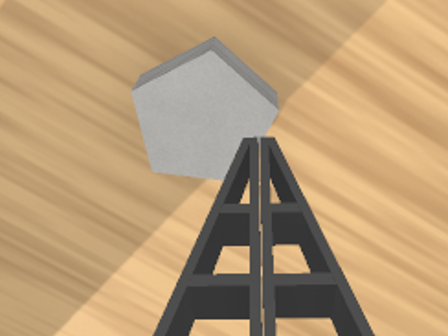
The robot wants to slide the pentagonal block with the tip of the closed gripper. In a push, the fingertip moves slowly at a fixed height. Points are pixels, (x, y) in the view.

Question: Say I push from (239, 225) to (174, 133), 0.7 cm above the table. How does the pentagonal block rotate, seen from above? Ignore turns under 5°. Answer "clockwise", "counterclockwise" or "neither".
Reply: clockwise
